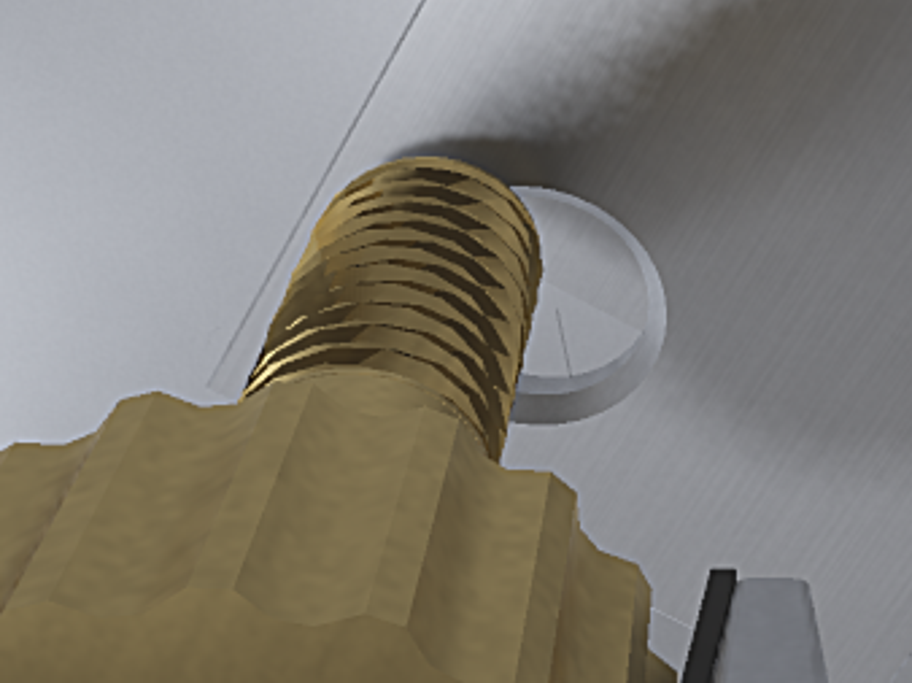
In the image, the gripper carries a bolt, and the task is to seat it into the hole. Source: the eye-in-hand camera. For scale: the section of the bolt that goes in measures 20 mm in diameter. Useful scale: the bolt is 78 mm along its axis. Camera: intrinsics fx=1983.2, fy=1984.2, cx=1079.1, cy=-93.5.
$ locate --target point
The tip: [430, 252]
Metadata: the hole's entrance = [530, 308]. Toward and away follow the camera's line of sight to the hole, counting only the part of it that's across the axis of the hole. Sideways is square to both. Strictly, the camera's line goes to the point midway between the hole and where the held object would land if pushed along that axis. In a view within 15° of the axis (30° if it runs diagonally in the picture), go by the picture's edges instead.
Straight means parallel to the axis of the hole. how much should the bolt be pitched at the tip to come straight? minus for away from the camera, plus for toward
+4.3°

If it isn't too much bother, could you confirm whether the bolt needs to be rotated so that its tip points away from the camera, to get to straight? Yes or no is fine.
No

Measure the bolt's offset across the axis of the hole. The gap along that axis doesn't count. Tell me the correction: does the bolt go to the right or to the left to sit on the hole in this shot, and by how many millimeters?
To the right, 10.1 millimeters

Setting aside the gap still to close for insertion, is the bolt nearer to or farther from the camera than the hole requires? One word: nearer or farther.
nearer

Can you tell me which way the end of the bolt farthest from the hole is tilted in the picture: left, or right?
Right

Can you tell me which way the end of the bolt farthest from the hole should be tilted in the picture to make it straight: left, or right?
Left

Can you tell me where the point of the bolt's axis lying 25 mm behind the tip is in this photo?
[378, 409]

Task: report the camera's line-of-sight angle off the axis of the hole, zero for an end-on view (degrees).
33.4

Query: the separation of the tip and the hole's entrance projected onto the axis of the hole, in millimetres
2.7

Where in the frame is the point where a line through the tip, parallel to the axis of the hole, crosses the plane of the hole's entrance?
[439, 237]
